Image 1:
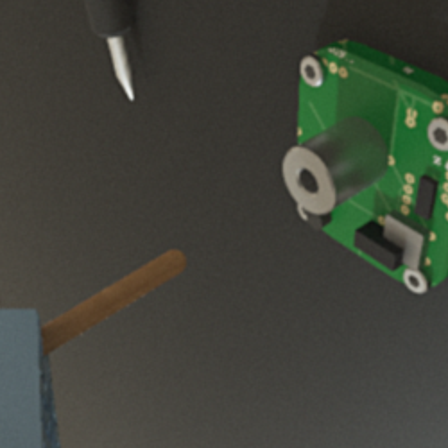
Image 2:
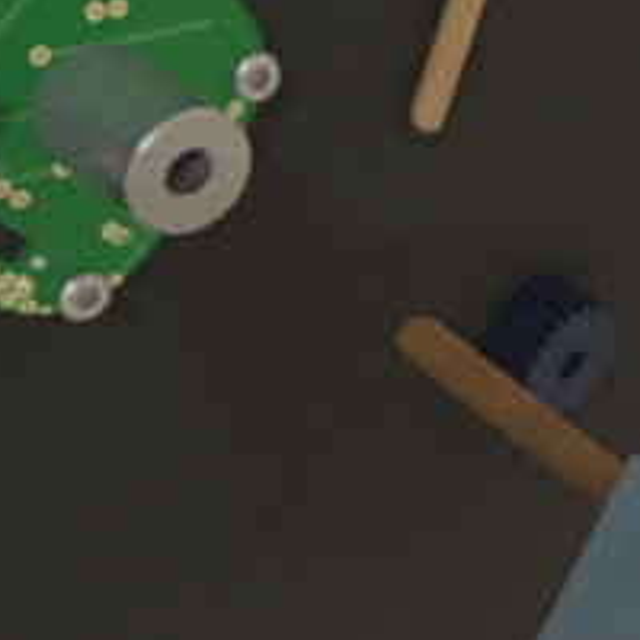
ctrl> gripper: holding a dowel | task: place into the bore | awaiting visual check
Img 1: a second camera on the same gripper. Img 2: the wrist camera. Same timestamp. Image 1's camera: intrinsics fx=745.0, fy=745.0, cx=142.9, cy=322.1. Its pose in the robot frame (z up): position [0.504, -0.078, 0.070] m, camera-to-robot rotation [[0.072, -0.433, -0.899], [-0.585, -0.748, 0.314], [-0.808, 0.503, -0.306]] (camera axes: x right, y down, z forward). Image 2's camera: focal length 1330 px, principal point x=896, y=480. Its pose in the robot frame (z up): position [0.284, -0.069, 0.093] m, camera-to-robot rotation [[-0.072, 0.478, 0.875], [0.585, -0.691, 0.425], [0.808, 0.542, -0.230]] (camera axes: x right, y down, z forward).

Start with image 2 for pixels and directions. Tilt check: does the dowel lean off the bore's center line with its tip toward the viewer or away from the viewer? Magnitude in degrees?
toward, 2 degrees

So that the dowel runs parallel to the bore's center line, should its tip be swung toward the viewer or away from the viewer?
away
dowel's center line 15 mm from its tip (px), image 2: x=522, y=417
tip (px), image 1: x=183, y=256
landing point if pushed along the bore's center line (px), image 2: x=193, y=175

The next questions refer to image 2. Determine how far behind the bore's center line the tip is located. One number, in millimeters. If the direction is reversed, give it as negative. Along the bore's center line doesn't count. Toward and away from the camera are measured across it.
+0.1
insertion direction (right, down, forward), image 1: [0.81, -0.50, 0.31]
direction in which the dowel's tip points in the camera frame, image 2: [-0.79, -0.58, 0.20]

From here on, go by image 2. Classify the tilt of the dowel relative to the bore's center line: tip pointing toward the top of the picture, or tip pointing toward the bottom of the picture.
up

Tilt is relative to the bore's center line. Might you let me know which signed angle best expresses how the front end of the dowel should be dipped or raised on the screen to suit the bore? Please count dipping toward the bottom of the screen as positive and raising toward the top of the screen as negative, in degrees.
+2°
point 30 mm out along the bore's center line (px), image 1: x=181, y=257
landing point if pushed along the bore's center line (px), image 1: x=307, y=182
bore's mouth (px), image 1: x=307, y=182
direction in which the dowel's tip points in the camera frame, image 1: [0.79, -0.50, 0.36]
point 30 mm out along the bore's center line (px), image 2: x=409, y=329
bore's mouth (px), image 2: x=193, y=174
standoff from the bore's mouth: 29.5 mm
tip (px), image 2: x=406, y=327

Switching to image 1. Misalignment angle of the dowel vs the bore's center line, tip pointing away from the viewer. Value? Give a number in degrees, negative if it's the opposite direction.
+3
